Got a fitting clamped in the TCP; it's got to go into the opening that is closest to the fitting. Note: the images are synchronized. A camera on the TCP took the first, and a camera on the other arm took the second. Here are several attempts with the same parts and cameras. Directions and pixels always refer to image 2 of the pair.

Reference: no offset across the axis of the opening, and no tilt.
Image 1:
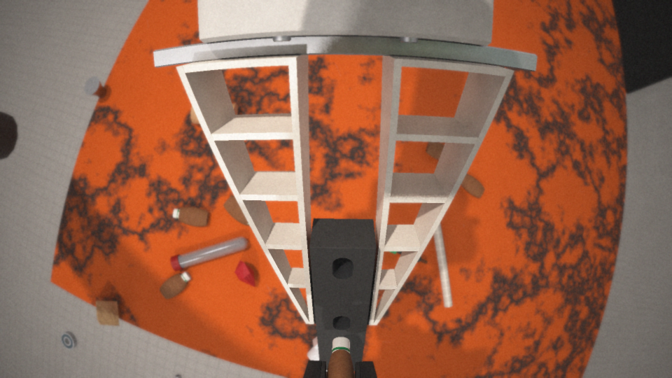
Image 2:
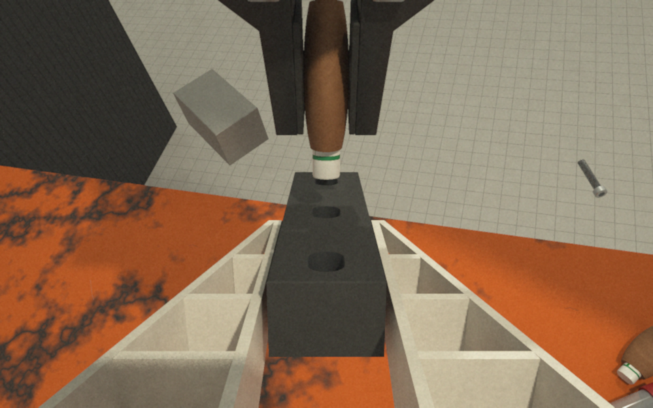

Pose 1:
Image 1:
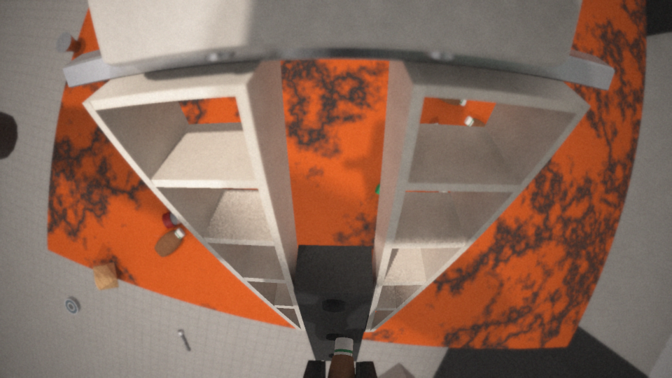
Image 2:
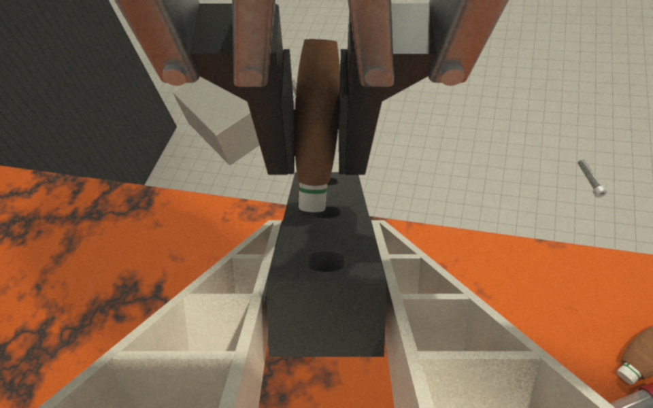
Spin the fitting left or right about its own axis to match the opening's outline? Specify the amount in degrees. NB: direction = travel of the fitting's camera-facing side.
0.0 degrees

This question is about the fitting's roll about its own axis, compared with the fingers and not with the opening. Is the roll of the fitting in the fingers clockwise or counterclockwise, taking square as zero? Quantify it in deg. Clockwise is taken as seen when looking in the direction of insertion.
counterclockwise, 0.1 degrees

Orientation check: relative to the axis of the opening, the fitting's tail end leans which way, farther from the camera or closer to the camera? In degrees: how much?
farther, 2.1 degrees

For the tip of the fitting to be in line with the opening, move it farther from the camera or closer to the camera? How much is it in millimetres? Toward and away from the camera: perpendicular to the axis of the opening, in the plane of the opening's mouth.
0 mm

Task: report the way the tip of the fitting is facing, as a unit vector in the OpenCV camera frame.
[-0.06, 0.97, 0.23]

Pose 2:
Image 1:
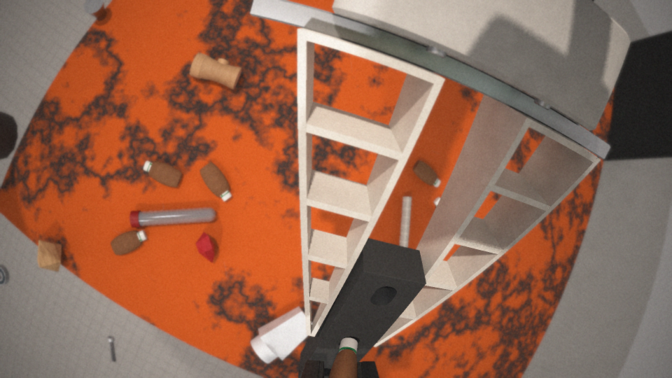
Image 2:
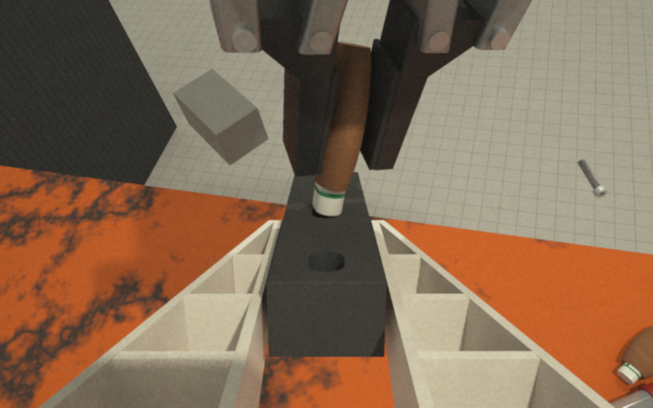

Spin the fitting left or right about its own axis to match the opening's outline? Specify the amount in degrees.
left, 12.1 degrees

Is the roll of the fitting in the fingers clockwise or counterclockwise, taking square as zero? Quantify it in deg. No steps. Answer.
clockwise, 5.8 degrees

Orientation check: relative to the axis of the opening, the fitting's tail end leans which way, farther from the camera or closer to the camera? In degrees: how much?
closer, 2.8 degrees

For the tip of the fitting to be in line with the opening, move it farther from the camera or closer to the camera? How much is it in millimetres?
0 mm

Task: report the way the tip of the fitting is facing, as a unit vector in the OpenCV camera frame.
[-0.14, 0.94, 0.31]

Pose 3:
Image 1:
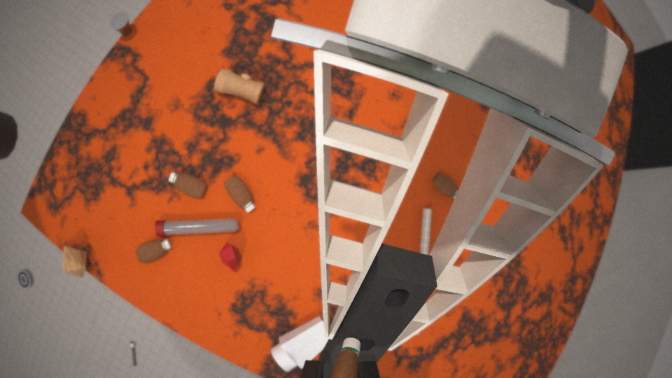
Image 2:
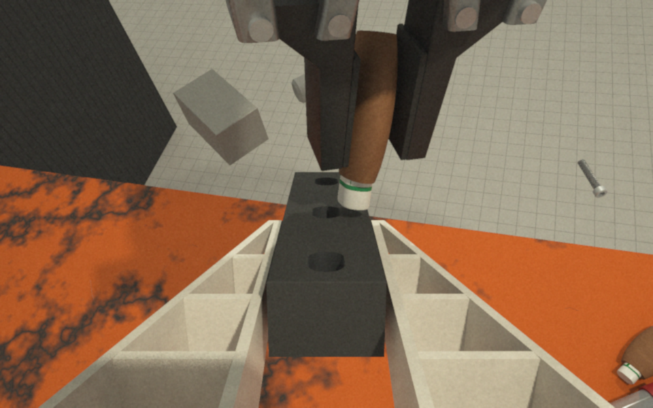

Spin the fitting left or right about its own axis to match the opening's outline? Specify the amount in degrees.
left, 15.2 degrees

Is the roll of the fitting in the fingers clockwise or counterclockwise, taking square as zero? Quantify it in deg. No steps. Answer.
clockwise, 0.2 degrees

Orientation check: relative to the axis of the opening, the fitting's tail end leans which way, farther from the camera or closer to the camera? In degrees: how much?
farther, 0.5 degrees

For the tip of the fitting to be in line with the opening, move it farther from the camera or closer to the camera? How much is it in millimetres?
farther, 4 mm

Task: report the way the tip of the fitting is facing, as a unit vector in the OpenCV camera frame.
[-0.12, 0.96, 0.26]
